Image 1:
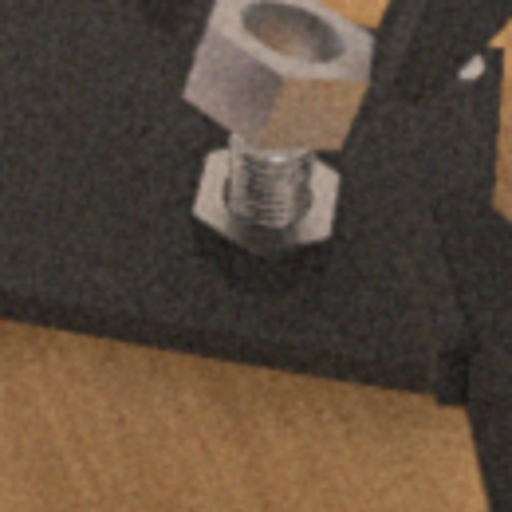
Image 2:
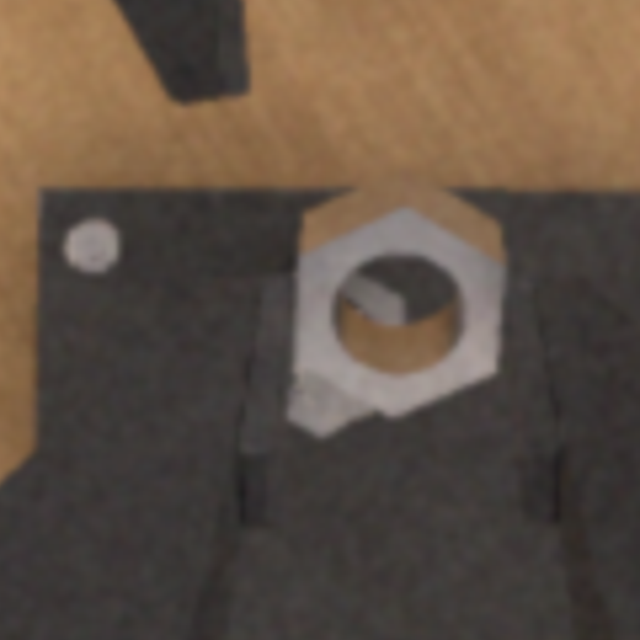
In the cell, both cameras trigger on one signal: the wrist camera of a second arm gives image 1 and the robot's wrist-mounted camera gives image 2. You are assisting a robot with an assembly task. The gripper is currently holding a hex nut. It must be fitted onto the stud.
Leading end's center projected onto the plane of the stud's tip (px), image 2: (356,243)
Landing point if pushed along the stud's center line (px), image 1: (254,208)
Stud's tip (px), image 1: (275,127)
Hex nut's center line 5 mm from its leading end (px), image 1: (281,60)
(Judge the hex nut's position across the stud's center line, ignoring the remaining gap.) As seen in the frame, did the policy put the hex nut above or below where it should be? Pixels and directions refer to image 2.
Above
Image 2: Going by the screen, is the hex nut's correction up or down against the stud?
The correction is down on the screen.
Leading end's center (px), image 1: (265,102)
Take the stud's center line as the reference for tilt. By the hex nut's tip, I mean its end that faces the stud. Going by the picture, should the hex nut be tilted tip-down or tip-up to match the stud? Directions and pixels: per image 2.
tip-down
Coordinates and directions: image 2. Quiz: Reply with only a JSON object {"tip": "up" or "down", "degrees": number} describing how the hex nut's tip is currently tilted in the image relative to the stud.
{"tip": "up", "degrees": 17.7}
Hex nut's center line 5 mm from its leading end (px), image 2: (398,294)
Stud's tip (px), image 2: (348,369)
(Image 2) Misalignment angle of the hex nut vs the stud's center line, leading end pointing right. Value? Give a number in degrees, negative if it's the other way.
12.5
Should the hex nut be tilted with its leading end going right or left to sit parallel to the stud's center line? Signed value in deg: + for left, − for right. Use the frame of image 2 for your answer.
12.5
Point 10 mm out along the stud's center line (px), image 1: (282,66)
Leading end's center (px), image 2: (398,267)
